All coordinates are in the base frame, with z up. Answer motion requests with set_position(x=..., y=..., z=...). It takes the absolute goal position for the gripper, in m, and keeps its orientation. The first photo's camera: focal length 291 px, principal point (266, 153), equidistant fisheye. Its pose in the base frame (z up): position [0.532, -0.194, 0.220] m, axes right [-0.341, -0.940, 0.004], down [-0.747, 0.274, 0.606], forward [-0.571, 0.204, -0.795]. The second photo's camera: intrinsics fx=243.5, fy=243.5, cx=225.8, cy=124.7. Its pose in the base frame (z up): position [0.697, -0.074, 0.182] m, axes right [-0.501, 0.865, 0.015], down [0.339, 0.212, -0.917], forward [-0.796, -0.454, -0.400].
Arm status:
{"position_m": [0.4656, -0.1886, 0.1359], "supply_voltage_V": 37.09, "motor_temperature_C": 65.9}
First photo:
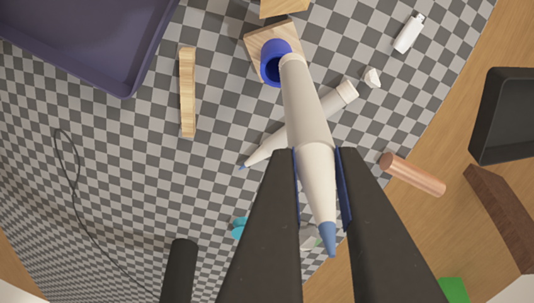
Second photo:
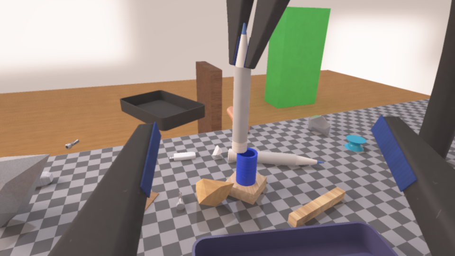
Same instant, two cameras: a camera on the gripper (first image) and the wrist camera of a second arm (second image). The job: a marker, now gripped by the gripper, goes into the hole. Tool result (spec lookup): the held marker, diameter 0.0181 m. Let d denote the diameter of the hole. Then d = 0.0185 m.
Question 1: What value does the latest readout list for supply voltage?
37.09 V
